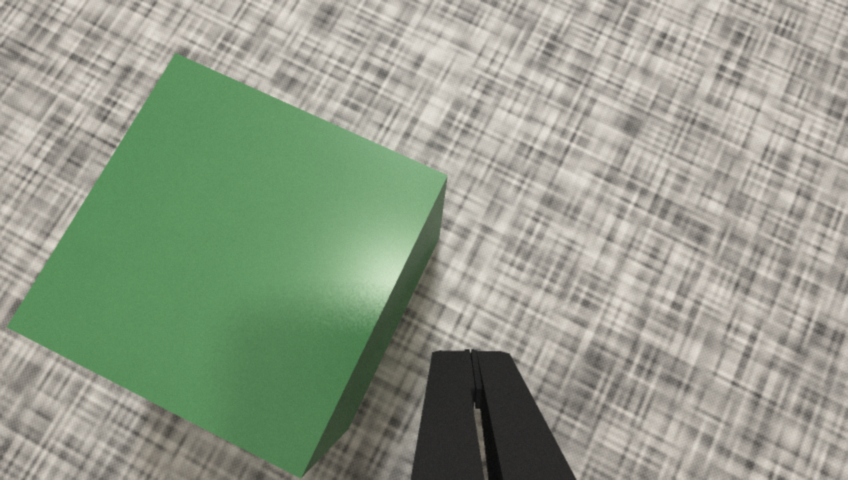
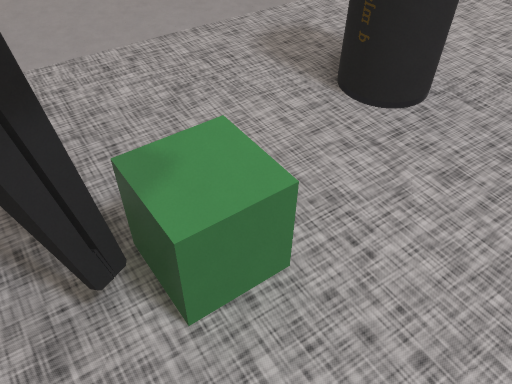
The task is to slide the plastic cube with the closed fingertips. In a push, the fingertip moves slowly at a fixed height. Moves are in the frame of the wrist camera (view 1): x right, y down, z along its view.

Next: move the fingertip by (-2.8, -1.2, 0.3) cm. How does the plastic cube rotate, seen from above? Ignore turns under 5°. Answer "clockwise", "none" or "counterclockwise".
none

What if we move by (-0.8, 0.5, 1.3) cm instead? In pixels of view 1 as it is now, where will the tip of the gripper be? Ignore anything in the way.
(432, 366)

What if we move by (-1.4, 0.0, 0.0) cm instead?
(405, 358)
